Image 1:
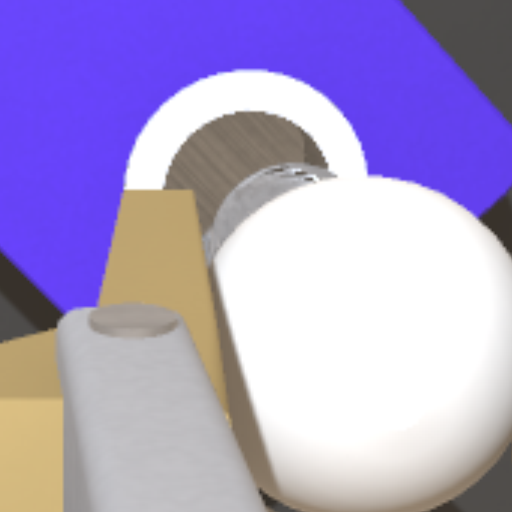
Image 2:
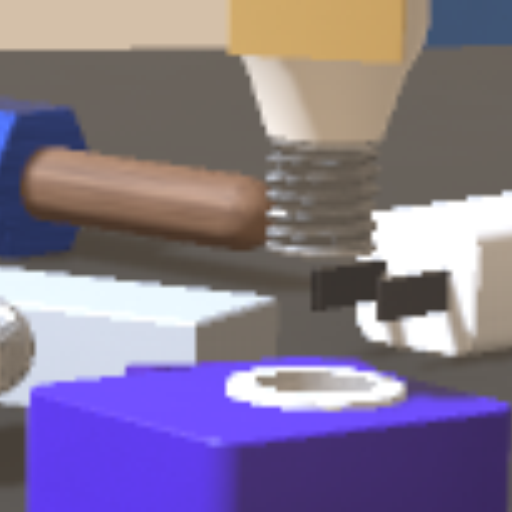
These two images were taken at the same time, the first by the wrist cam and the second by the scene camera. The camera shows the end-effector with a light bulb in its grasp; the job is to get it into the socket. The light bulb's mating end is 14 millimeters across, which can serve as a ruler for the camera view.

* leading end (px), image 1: [289, 241]
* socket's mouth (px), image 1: [247, 194]
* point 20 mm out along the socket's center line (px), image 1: [285, 253]
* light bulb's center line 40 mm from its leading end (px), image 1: [394, 398]
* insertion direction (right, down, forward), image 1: [-0.09, -0.29, 0.95]
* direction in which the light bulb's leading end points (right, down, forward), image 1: [-0.09, -0.29, 0.95]
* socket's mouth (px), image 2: [316, 382]
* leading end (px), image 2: [321, 250]
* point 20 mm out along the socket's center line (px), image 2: [321, 219]
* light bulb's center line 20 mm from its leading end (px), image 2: [326, 85]
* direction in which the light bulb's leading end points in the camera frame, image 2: [-0.04, 0.97, 0.26]
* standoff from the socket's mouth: 16 mm
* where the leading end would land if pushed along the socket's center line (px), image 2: [316, 381]
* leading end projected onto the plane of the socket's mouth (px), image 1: [258, 194]
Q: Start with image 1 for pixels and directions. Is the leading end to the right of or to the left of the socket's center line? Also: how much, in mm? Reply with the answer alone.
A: right, 1 mm
